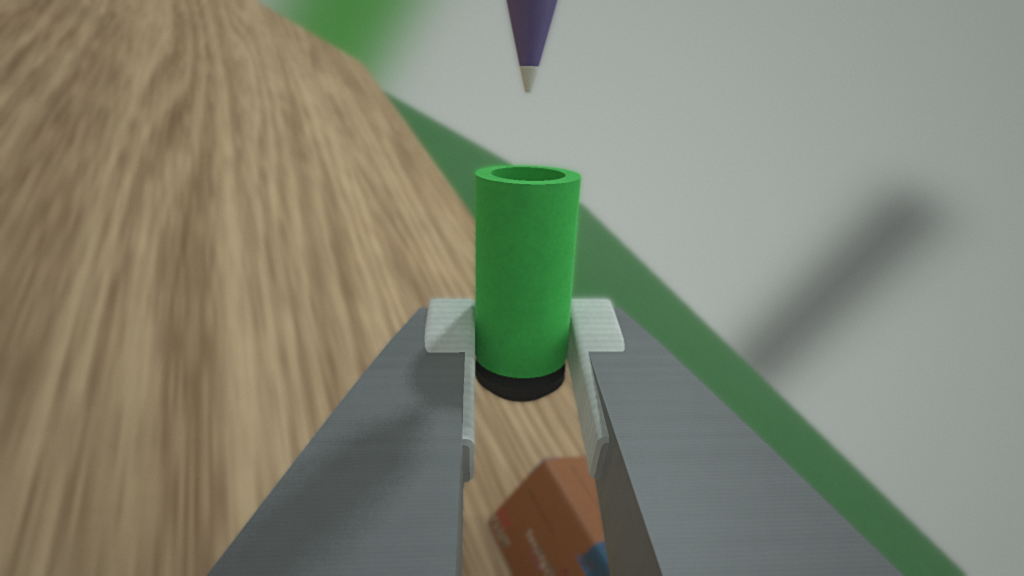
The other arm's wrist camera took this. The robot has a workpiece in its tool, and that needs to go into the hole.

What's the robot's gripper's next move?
It's lined up and straight, so guide it straight in.
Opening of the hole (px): [528, 173]
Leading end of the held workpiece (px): [528, 92]
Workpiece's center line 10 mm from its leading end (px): [531, 1]
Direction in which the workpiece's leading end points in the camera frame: [-0.03, 0.92, 0.39]
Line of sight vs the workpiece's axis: 88 degrees
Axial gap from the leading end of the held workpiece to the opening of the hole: 1.01 cm
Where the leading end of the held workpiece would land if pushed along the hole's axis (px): [524, 173]
